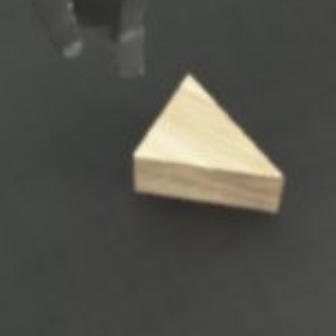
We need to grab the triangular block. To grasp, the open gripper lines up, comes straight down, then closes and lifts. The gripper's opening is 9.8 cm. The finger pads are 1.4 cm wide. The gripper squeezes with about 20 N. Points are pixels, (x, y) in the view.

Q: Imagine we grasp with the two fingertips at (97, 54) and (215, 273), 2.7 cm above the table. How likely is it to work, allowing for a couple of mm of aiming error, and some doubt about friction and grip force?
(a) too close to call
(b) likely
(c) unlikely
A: a
